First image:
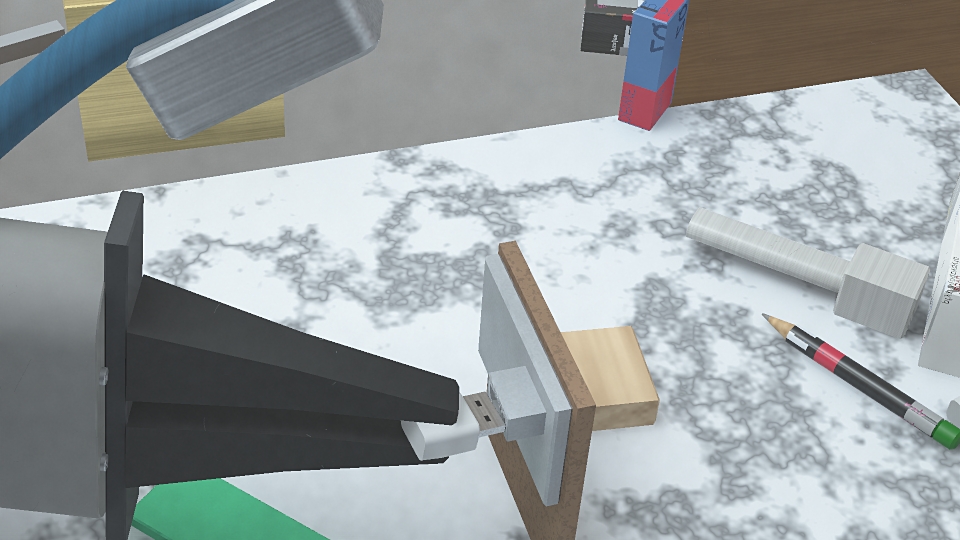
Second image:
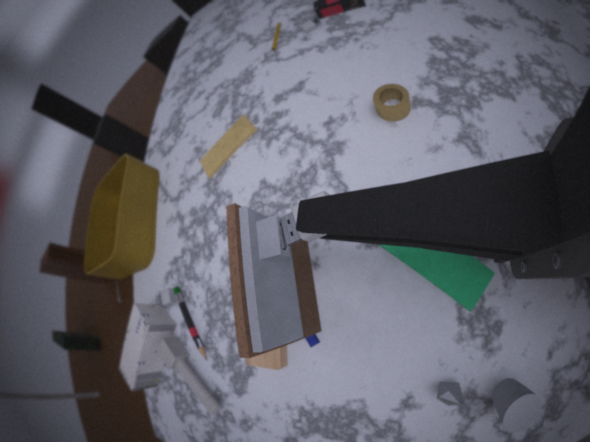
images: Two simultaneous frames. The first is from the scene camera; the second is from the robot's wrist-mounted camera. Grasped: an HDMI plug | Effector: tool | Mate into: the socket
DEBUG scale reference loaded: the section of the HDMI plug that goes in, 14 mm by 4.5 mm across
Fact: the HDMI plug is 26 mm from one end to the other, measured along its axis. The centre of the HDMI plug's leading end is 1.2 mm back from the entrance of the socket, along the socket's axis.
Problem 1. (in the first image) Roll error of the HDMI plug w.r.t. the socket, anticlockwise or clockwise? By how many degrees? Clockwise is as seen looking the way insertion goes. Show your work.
Across its tip, its midline runs from [484, 396] to [505, 430]
Matched to the socket, that would run from [484, 396] to [505, 430]
So it's rolled about 0°
So: 0 degrees
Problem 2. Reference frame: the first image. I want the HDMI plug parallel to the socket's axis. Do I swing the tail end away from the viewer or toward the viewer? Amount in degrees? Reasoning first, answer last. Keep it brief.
If it were straight, the HDMI plug would be seen about 76° from end-on
It's seen about 66° from end-on
Its tail end leans 76 - 66 = 10° toward the viewer, so its tip points away from the viewer
So: 10 degrees away
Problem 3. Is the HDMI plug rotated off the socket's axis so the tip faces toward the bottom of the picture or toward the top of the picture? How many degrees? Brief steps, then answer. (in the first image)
Tip at [494, 413]
20 mm back along its center line: [432, 427]
If it were straight, that would be at [428, 426]
The difference has a component of 2.0 px toward the bottom of the picture
At about 3.53 px/mm, that's 2.0 / 3.53 = 0.6 mm
Its tail end leans asin(0.6 / 20) = 2° that way, so its tip points toward the top of the picture
So: 2 degrees up
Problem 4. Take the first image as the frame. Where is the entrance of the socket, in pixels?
[497, 407]
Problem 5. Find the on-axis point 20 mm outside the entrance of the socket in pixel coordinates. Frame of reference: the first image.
[431, 419]
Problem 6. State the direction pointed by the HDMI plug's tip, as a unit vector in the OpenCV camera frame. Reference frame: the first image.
[0.89, -0.16, 0.42]
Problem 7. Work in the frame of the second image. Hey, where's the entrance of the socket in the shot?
[283, 236]
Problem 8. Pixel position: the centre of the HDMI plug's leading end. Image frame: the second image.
[285, 232]
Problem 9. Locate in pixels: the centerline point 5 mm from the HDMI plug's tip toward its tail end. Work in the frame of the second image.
[294, 228]
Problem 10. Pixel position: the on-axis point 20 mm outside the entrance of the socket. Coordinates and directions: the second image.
[322, 224]
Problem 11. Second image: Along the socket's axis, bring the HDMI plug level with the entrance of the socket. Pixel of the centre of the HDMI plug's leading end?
[283, 233]
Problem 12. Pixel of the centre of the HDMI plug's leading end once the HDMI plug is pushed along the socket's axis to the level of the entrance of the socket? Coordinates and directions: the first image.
[498, 412]
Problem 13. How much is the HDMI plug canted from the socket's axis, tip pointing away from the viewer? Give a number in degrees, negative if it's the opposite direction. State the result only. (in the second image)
+3
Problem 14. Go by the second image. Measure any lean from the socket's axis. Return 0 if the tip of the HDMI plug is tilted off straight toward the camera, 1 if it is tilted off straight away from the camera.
1
